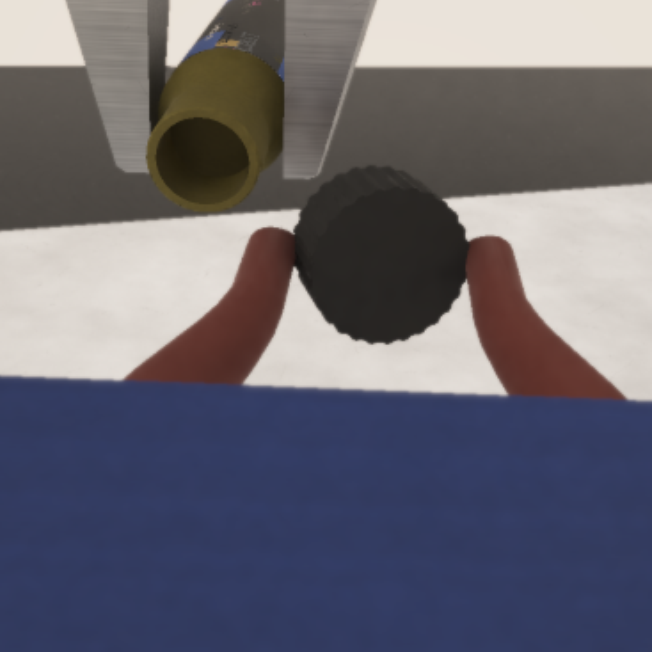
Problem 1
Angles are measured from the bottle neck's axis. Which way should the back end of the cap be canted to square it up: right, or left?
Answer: It should be canted left.
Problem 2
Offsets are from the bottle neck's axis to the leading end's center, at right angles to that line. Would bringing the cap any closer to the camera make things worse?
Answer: No
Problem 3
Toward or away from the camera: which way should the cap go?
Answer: Toward the camera
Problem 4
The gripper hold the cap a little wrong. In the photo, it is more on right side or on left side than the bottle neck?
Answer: Right side
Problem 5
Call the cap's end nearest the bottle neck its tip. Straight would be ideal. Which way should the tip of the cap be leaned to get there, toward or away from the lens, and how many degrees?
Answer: Toward the lens, 11°
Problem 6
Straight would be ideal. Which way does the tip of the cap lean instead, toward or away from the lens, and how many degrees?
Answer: Away from the lens, 11°
